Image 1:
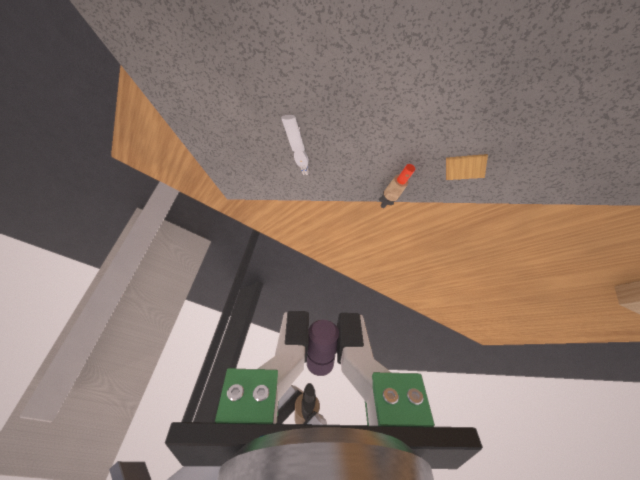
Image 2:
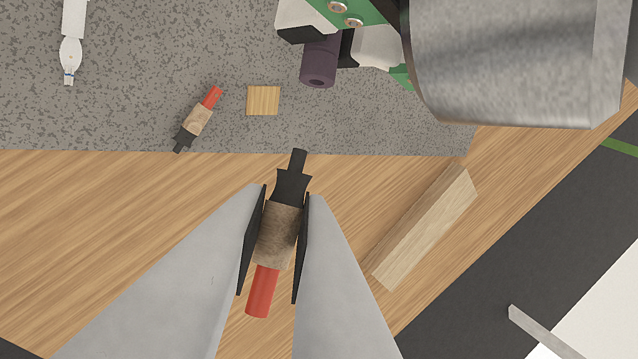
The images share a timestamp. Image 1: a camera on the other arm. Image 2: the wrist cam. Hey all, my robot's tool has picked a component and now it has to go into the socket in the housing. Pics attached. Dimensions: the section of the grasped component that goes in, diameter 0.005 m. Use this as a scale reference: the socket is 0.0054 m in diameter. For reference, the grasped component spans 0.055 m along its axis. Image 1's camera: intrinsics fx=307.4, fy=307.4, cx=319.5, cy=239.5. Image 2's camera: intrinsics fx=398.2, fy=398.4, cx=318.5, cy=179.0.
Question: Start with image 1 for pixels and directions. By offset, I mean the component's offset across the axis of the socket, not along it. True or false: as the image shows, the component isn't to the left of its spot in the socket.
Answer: False

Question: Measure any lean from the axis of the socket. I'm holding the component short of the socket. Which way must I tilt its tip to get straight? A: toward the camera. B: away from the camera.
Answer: B

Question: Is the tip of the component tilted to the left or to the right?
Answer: The tip is tilted to the right.
